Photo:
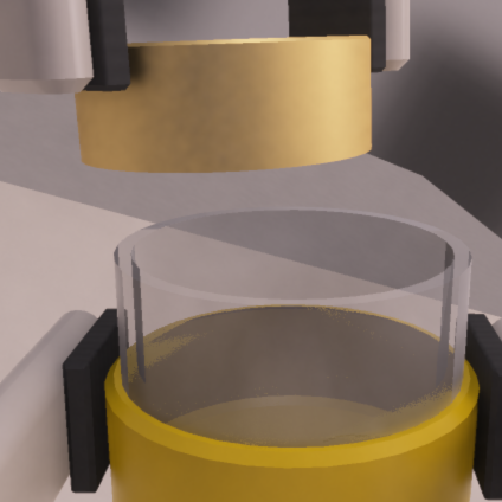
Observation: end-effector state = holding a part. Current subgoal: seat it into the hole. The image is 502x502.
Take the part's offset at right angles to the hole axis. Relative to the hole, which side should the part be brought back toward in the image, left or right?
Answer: Right
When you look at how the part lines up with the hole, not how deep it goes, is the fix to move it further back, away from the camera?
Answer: No
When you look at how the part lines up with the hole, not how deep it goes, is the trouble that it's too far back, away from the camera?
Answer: Yes
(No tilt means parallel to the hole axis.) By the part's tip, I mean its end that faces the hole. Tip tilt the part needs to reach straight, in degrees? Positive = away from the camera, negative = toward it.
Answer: +2.3°
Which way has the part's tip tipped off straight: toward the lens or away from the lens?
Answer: Toward the lens, by 2.3°.
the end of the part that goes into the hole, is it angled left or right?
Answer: right
